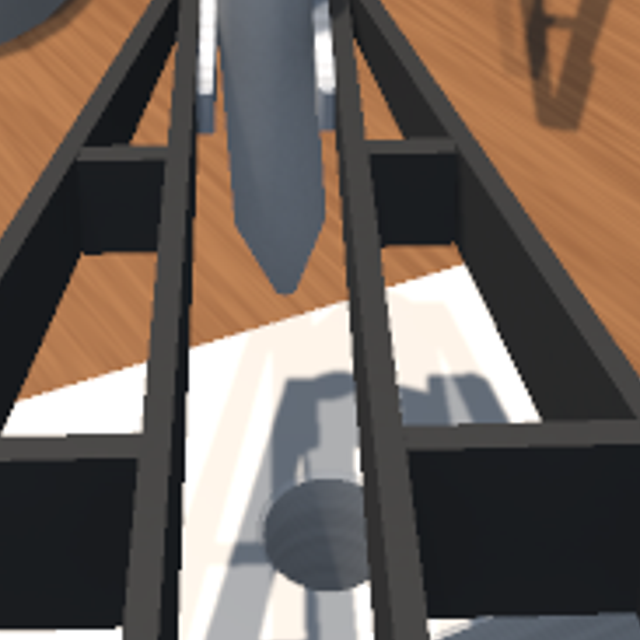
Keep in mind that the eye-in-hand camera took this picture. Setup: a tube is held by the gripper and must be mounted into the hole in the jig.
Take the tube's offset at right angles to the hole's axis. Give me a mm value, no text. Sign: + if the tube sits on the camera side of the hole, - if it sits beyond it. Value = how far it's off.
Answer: -15.8
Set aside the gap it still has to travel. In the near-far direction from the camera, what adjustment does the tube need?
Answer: Move it nearer the camera.
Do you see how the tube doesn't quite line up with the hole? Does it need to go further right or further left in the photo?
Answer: It needs to go further right.
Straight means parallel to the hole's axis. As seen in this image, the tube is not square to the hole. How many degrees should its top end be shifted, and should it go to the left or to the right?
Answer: 3 degrees, to the right
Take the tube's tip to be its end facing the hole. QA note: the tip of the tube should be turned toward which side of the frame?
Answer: Left
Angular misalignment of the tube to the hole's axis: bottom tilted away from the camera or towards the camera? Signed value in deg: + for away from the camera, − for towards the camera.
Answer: -5
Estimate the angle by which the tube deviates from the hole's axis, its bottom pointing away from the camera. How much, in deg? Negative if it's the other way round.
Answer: -5
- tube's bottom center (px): [285, 287]
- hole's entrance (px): [329, 528]
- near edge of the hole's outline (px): [330, 587]
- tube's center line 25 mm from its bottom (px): [266, 40]
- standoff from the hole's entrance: 11.3 mm
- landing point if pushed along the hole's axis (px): [287, 384]
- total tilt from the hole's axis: 6 deg
